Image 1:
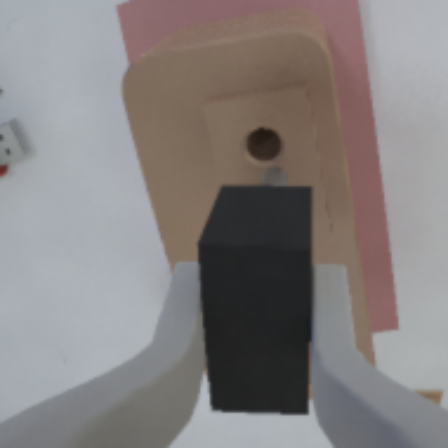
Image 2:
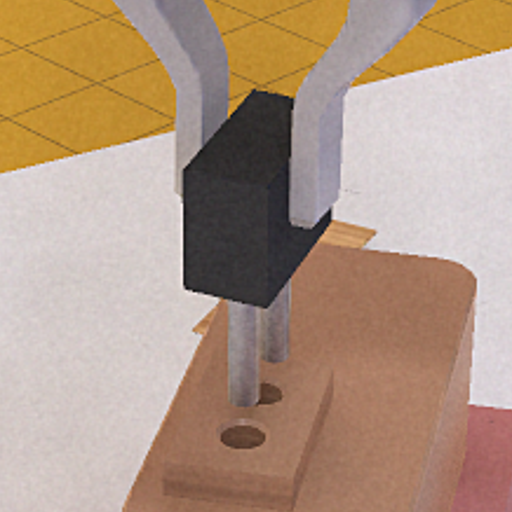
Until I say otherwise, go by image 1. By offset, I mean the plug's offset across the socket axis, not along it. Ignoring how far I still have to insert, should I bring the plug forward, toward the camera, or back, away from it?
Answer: I should bring it forward.

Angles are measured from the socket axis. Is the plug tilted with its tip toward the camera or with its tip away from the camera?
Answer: It's tilted 4° with its tip away from the camera.

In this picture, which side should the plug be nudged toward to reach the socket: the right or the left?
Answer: It should be nudged toward the left.

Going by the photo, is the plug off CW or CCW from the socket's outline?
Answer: It's off 10° CW.

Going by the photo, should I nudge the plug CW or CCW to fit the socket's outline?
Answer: Nudge it 10° CCW.

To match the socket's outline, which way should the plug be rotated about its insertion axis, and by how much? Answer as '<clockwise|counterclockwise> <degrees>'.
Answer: counterclockwise 10
